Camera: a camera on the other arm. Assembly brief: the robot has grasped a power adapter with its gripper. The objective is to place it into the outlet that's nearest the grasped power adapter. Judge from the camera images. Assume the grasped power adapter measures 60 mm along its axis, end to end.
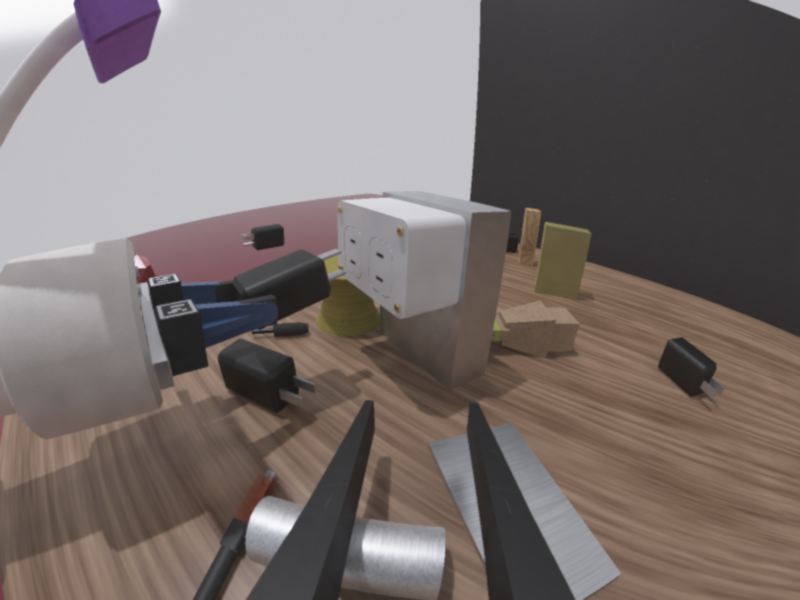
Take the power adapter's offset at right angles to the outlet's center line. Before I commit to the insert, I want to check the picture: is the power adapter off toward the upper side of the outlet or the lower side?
It's off toward the lower side in the picture.

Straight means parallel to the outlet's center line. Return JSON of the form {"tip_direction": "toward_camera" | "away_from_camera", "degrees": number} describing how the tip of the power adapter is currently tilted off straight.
{"tip_direction": "away_from_camera", "degrees": 2.9}

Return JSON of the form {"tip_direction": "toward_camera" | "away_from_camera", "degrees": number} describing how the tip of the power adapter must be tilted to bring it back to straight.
{"tip_direction": "toward_camera", "degrees": 2.9}

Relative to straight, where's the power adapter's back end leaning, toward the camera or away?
It's leaning toward the camera.

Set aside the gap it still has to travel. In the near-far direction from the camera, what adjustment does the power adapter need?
Move it farther from the camera.

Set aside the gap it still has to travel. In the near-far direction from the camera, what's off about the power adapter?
It's too near the camera.

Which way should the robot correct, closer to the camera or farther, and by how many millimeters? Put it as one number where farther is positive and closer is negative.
+3 mm

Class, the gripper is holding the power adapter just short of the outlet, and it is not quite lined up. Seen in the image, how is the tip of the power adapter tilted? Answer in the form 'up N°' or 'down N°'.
up 12.0°

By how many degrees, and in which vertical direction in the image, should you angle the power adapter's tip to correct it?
12.0° down
